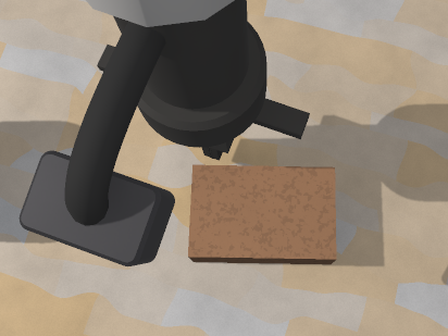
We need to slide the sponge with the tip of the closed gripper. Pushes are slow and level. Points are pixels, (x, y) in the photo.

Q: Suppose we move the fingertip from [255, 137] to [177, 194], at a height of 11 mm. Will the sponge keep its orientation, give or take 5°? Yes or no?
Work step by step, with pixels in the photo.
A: In the photo, it goes mostly left.
The center of mass is at [263, 215].
The push's line passes above the center of mass.
Pushing left, above the center of mass, turns it counterclockwise.
Answer: No
